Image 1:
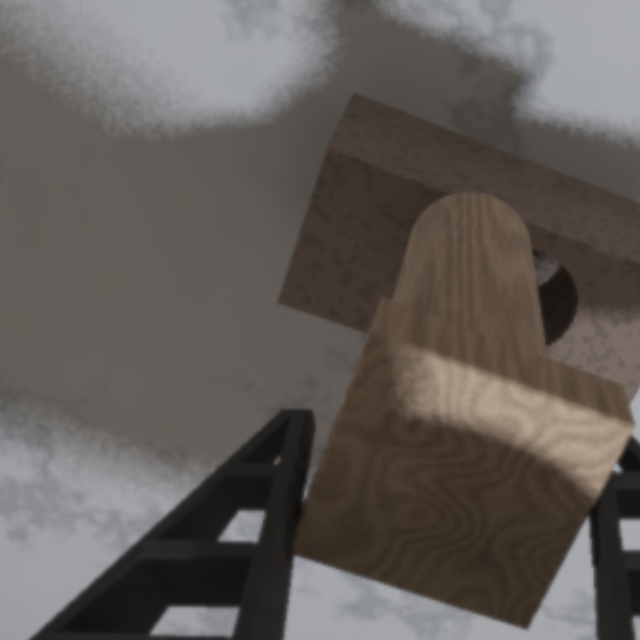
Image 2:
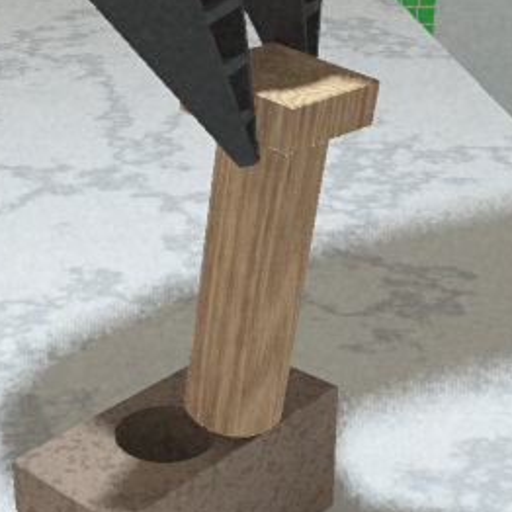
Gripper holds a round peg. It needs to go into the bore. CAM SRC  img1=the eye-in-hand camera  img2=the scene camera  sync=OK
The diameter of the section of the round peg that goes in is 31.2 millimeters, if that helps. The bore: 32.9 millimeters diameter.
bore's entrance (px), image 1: (516,302)
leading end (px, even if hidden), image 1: (469,249)
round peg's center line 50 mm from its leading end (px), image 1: (465,323)
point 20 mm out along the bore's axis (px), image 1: (518,340)
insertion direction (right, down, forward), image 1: [0.01, -0.50, 0.86]
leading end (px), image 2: (232,411)
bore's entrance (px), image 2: (165,433)
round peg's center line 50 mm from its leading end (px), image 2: (252,274)
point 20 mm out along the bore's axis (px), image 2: (164,379)
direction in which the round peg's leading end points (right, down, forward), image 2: [-0.08, 0.87, 0.48]
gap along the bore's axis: 5 mm
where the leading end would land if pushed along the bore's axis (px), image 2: (232,424)
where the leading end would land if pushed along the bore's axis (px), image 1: (470,241)
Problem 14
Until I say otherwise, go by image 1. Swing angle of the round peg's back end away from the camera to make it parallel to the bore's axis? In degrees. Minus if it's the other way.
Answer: 7
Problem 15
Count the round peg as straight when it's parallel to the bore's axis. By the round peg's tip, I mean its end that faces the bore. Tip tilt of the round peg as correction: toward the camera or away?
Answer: As correction, the tip should be tilted 7° toward the camera.
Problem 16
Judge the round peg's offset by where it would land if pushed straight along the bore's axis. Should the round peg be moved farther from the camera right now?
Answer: Yes
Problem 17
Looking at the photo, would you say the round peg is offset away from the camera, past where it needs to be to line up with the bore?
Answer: No
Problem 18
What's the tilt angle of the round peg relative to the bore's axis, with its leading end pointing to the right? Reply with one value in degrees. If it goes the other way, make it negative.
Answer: 0
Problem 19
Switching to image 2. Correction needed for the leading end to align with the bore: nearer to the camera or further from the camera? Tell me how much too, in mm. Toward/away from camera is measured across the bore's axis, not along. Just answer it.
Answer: nearer, 5 mm
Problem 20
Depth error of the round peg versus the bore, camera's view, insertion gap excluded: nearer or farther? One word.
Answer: farther
